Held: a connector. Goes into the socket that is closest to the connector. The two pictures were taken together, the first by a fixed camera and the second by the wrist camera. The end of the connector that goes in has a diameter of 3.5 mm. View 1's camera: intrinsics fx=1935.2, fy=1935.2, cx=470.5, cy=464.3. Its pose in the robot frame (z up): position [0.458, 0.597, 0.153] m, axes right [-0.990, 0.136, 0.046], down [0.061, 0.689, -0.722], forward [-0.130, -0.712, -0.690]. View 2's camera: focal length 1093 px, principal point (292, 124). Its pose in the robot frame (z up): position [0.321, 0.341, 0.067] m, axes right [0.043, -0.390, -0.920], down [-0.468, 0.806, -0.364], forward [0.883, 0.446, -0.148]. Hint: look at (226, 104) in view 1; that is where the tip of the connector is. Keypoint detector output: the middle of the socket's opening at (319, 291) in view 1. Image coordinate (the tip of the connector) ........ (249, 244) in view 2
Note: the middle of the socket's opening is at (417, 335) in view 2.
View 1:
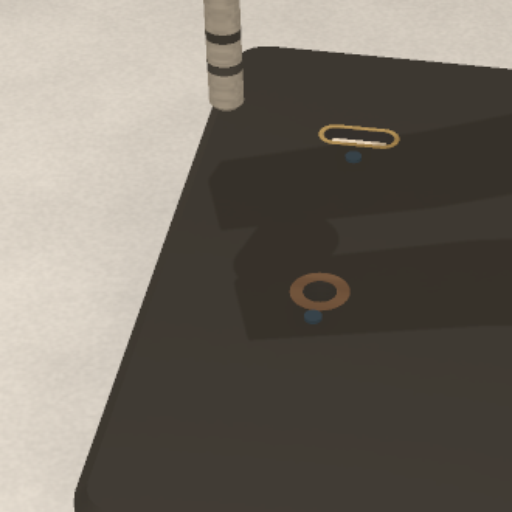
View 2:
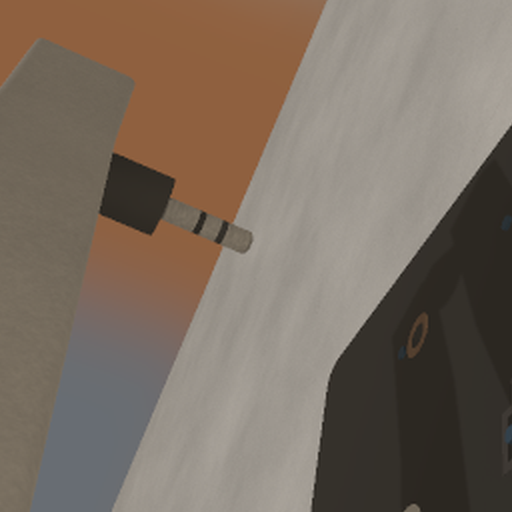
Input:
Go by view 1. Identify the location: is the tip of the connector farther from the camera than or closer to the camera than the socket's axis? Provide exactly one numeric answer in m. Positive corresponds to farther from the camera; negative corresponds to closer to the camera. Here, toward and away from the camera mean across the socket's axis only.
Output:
-0.0021
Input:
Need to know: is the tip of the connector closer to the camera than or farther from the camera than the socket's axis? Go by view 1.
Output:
closer
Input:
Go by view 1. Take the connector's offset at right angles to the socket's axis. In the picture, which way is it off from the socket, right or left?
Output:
left
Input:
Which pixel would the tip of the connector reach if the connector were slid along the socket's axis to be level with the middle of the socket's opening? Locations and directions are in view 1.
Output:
(236, 305)
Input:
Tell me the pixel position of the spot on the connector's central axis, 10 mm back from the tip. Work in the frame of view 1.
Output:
(222, 14)
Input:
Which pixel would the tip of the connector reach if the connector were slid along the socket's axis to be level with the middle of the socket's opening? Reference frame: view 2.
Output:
(409, 304)
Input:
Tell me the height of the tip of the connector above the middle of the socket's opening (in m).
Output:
0.0260
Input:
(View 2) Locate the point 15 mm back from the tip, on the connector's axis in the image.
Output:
(156, 204)
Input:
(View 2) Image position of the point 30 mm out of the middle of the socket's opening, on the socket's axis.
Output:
(222, 263)
